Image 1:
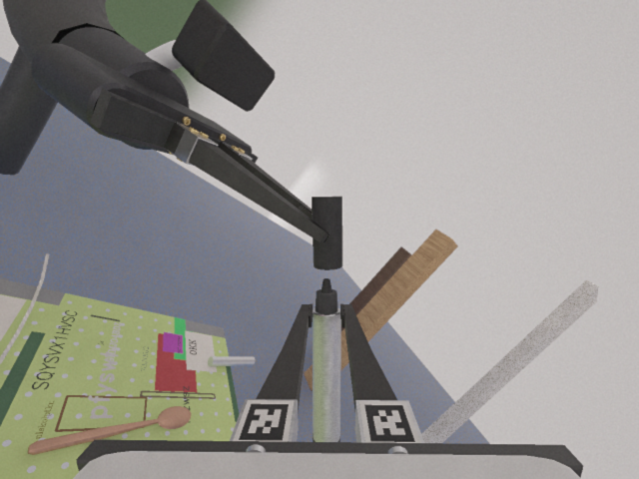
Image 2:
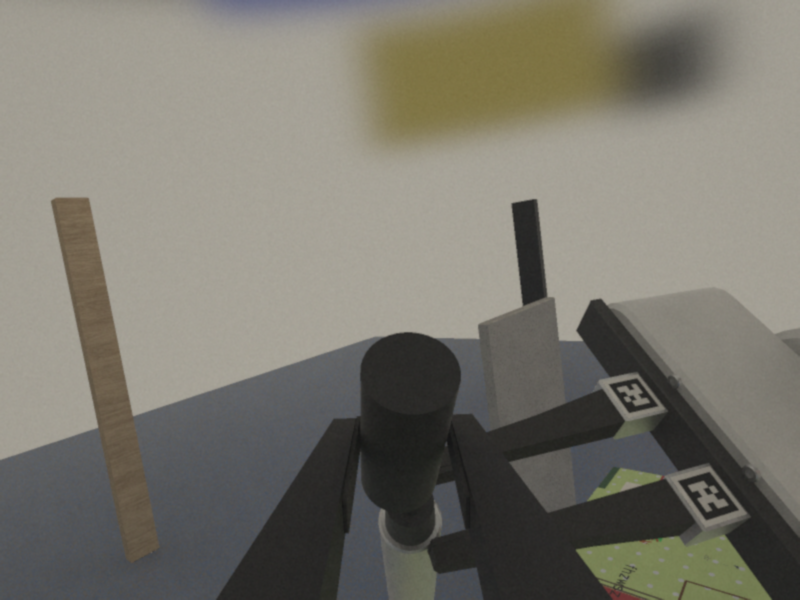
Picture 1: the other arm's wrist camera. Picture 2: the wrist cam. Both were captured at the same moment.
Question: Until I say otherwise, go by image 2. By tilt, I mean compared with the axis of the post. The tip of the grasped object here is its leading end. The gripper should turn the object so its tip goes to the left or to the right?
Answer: So the tip goes to the right.

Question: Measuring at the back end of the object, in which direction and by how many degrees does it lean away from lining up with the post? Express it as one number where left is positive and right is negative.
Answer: -4.3°
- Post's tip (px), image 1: (326, 279)
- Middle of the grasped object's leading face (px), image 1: (328, 266)
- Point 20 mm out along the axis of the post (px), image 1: (326, 246)
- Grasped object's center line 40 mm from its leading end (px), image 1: (326, 200)
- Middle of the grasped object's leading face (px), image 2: (398, 475)
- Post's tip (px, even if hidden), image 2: (409, 489)
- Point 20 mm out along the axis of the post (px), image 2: (409, 451)
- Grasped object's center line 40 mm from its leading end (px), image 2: (409, 378)
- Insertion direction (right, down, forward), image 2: [0.02, 0.70, 0.71]
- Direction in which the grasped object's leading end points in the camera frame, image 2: [-0.05, 0.70, 0.71]
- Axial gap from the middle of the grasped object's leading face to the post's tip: 8 mm
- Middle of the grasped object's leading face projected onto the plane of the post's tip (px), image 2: (399, 488)
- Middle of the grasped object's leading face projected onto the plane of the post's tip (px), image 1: (328, 278)

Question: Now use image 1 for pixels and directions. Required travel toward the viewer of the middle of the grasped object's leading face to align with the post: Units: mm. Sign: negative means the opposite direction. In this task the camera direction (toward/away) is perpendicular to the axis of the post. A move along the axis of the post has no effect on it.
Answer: 2
